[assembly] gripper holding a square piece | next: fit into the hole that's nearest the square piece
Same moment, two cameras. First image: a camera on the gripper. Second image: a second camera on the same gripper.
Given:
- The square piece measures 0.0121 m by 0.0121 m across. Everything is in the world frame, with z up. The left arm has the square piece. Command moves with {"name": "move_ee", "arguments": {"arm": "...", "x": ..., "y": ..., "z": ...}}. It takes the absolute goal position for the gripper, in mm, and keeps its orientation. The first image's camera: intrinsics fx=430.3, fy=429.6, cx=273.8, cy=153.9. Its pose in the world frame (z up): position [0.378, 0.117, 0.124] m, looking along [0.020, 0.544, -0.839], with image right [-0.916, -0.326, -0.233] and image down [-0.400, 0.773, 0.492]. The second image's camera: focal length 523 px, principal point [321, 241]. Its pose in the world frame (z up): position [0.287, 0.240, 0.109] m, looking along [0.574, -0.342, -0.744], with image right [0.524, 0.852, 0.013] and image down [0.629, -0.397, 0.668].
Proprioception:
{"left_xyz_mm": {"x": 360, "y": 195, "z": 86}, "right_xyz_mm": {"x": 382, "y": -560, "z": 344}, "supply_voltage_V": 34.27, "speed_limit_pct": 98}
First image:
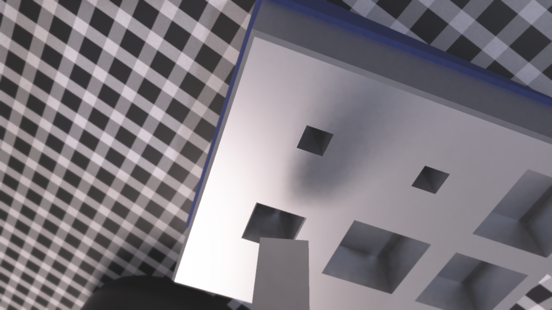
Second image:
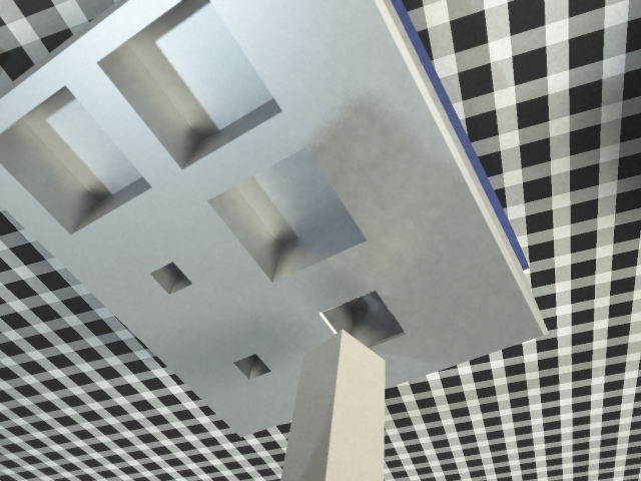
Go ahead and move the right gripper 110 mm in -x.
{"name": "move_ee", "arguments": {"arm": "right", "x": 272, "y": -560, "z": 344}}
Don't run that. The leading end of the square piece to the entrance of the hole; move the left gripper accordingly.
{"name": "move_ee", "arguments": {"arm": "left", "x": 365, "y": 198, "z": 75}}
